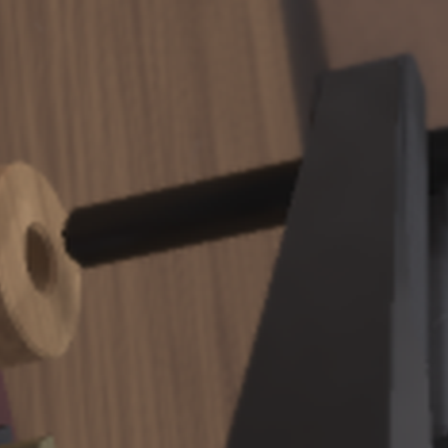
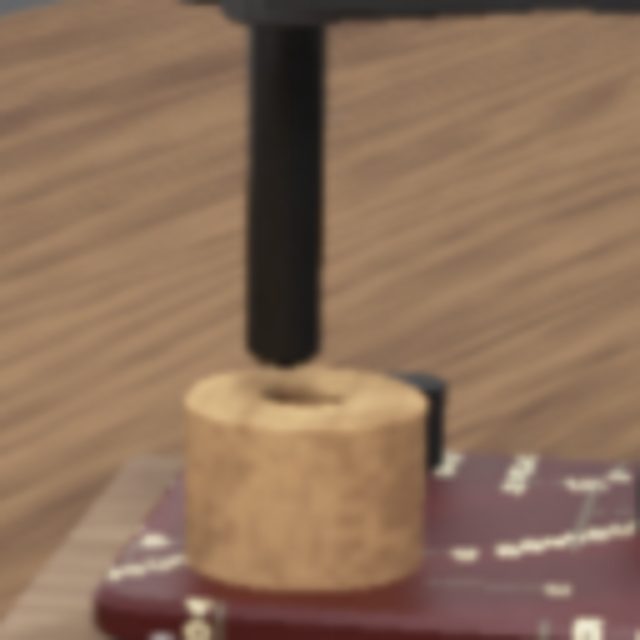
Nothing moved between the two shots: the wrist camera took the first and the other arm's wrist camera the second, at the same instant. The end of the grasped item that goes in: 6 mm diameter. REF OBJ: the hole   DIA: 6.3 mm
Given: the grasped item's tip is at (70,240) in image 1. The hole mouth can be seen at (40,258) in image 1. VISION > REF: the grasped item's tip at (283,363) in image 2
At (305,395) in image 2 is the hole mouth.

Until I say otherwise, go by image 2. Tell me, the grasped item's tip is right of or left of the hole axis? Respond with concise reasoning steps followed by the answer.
Leading end at (283,363), hole at (305,395)
Gap along the axis ≈ 2.7 mm
Pushed straight in, it lands at (282,397)
Its miss has a component of 23.0 px left
Scale that way ≈ 12.8 px/mm
Offset = 23.0 / 12.8 = 1.8 mm
Answer: left
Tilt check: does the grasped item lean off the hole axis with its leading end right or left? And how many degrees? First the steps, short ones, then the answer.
Leading end at (283,363)
20 mm back along its center line: (286,99)
If it were straight, that would be at (286,99)
The difference has a component of 0.0 px right
At about 13.23 px/mm, that's 0.0 / 13.23 = 0.0 mm
Its rear end leans asin(0.0 / 20) = 0° that way
Answer: 0 deg
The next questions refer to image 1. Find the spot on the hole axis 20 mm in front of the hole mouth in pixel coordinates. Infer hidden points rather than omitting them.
(238,216)
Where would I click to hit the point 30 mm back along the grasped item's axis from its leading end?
(369,175)
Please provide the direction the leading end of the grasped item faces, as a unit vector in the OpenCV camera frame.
[-0.96, 0.23, 0.18]
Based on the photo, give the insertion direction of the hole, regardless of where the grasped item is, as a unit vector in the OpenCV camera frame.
[-0.96, 0.23, 0.18]
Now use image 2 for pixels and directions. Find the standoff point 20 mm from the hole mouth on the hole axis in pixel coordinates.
(310,134)
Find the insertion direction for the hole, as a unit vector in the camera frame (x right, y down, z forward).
[-0.02, 0.90, 0.43]
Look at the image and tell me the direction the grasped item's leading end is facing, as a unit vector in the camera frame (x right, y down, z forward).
[-0.02, 0.90, 0.43]
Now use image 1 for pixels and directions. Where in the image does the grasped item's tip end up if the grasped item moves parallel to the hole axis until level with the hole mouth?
(45,246)
